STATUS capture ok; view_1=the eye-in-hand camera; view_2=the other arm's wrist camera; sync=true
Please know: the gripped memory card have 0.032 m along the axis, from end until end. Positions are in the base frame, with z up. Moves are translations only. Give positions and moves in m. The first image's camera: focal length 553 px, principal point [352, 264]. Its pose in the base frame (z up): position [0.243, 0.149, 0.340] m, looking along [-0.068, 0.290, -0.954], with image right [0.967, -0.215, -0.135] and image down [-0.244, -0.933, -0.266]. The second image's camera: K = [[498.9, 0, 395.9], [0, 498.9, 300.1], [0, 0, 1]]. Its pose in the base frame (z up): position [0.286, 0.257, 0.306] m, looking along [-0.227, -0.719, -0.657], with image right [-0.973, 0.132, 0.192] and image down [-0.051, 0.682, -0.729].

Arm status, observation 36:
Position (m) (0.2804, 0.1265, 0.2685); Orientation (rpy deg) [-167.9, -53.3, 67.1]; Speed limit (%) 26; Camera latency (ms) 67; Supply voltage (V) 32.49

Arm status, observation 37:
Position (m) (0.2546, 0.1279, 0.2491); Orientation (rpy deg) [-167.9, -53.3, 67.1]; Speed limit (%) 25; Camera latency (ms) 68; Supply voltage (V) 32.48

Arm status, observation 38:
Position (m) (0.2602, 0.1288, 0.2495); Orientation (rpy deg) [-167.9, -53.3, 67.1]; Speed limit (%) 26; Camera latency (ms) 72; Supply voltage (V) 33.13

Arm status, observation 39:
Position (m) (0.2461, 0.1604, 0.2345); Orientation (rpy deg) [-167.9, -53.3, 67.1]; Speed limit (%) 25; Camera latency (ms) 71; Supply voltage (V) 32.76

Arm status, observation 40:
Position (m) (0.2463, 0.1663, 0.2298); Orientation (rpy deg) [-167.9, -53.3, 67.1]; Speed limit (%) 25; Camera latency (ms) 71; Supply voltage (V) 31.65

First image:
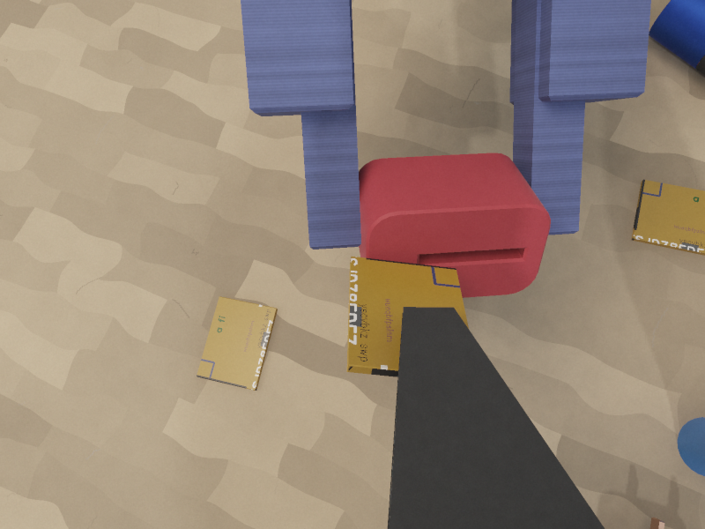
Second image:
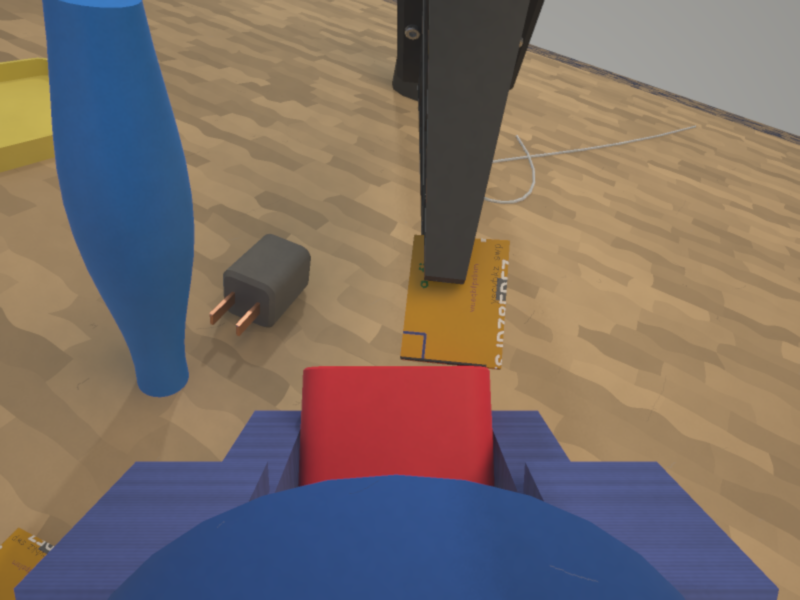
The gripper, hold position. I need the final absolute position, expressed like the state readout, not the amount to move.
(0.2463, 0.1663, 0.2298)
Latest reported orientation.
[-167.9, -53.3, 67.1]
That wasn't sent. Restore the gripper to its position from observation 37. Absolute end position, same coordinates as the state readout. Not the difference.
(0.2546, 0.1279, 0.2491)
